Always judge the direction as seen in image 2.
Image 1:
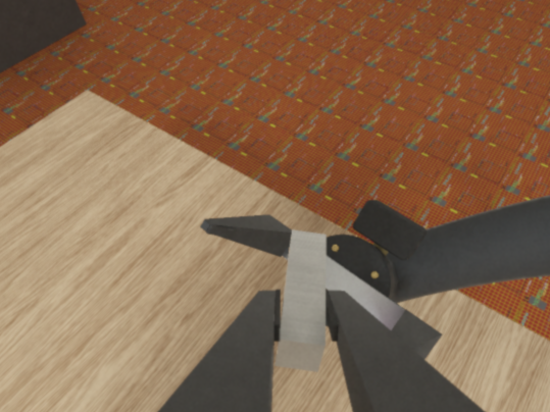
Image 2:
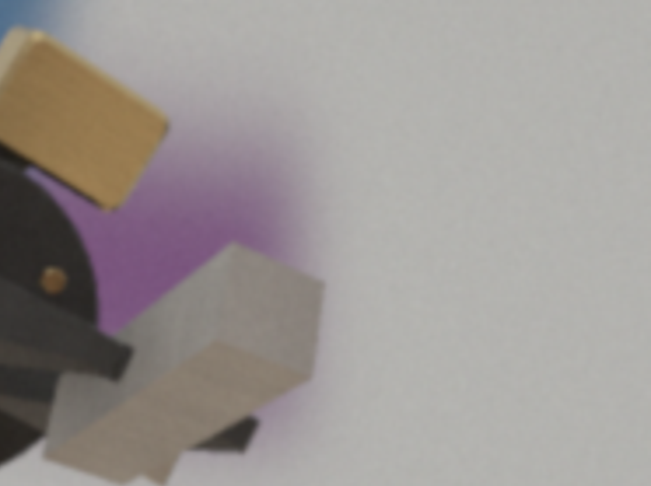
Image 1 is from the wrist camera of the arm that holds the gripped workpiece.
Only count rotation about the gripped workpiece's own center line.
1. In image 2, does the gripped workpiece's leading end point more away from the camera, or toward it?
toward
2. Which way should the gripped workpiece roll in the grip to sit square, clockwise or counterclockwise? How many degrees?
clockwise, 6 degrees
